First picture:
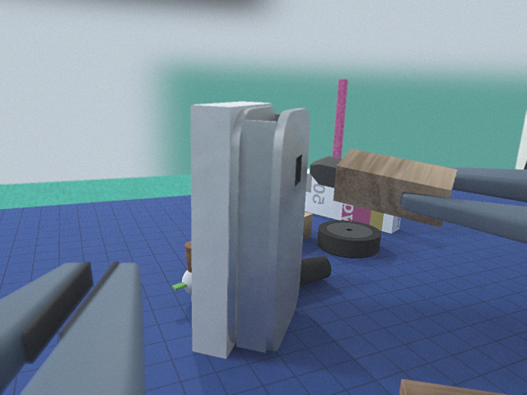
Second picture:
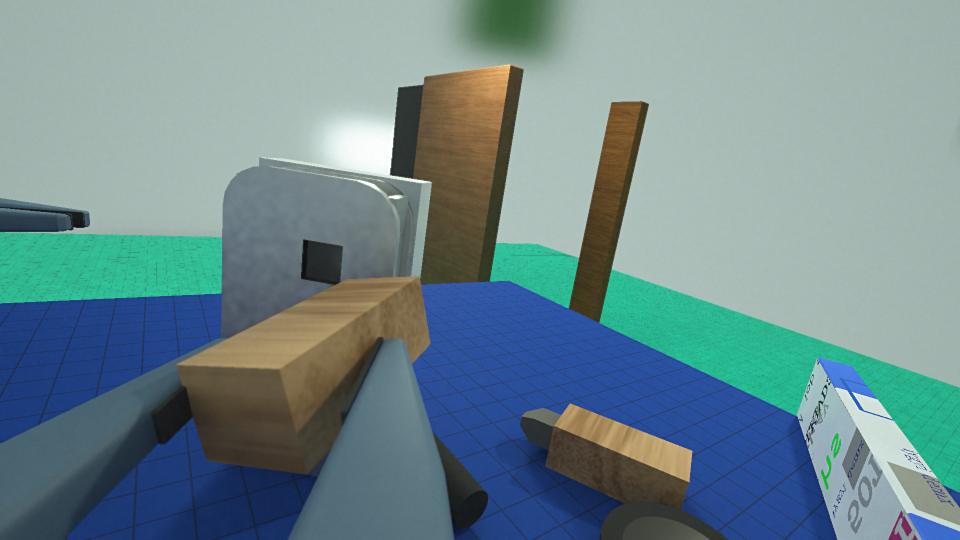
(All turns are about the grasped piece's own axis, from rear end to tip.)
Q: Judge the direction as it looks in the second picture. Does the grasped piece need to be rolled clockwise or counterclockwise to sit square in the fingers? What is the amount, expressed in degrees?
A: 7.5 deg clockwise
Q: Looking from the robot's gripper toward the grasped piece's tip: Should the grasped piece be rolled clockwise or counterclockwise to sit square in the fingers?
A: clockwise
